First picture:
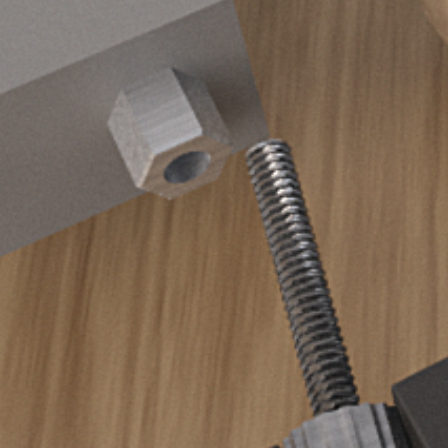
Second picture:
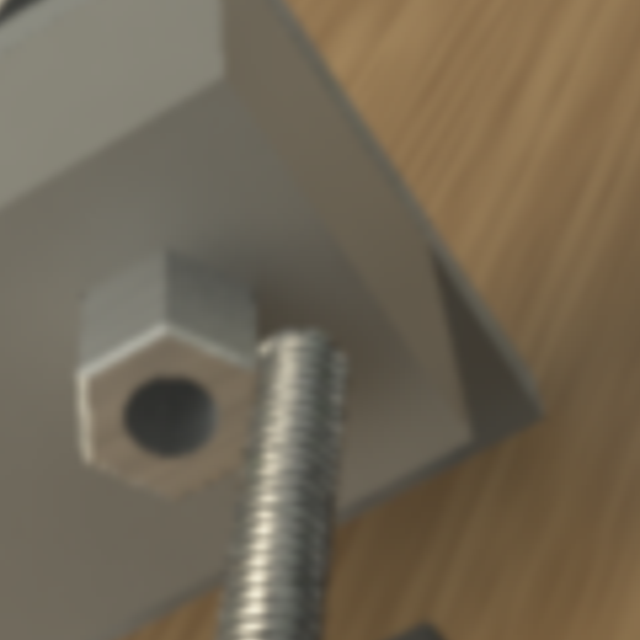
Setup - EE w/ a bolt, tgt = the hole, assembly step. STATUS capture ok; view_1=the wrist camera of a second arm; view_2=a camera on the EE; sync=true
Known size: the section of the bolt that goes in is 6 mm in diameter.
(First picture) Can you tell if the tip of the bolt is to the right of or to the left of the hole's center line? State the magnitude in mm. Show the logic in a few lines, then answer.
Tip at (267, 150), hole at (186, 167)
Gap along the axis ≈ 2.7 mm
Pushed straight in, it lands at (259, 134)
Its miss has a component of 79.0 px to the right
Scale that way ≈ 7.95 px/mm
Offset = 79.0 / 7.95 = 9.9 mm
So: right, 9.9 mm
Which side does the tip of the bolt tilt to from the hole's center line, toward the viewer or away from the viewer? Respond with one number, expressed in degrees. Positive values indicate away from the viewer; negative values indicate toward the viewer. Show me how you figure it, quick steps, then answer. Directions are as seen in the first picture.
If it were straight, the bolt would be seen about 58° from end-on
It's seen about 60° from end-on
Its rear end leans 60 - 58 = 2° away from the viewer, so its tip points toward the viewer
So: -2
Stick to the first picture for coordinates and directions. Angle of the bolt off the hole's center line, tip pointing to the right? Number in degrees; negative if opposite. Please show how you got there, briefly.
Tip at (267, 150)
30 mm back along its center line: (325, 364)
If it were straight, that would be at (367, 342)
The difference has a component of 47.9 px to the left
At about 8.57 px/mm, that's 47.9 / 8.57 = 5.6 mm
Its rear end leans asin(5.6 / 30) = 11° that way, so its tip points to the right
So: 11
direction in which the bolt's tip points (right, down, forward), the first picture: [-0.28, -0.83, 0.49]
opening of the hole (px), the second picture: (170, 417)
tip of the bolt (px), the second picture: (303, 364)
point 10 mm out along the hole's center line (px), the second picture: (170, 502)
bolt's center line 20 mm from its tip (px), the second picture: (276, 586)
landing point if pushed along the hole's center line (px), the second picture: (301, 343)
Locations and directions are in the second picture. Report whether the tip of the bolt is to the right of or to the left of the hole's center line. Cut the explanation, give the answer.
right
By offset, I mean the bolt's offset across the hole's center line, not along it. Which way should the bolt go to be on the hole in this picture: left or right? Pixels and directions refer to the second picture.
left
